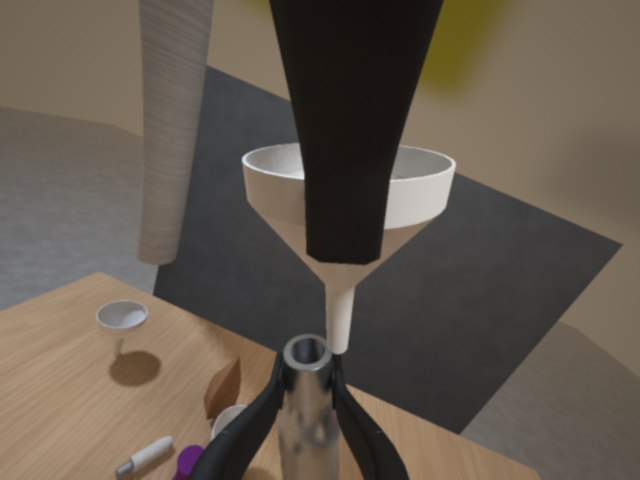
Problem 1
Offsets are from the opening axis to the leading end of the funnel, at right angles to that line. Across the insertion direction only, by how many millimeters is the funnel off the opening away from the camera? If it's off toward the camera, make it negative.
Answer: +2.2 mm
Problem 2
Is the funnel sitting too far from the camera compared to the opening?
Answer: Yes
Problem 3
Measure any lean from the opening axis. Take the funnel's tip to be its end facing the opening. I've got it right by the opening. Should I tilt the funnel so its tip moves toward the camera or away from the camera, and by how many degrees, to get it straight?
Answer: Tip toward the camera, 5.5°
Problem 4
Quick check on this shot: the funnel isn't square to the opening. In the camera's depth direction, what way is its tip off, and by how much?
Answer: Away from the camera, 5.5°
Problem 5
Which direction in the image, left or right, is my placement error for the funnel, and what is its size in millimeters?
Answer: Right, 12.3 mm
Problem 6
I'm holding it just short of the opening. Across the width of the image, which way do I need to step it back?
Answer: To the left.
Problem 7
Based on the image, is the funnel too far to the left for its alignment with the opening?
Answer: No
